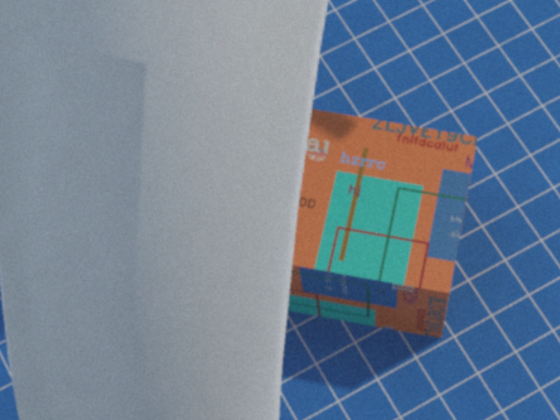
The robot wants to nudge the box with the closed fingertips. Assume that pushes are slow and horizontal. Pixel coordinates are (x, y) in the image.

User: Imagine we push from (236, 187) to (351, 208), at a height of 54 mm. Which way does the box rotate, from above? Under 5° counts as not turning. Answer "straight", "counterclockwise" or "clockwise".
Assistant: straight

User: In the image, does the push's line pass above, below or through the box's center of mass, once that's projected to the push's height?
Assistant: Through it

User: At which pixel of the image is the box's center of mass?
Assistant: (370, 224)

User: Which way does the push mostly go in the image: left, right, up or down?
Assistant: right
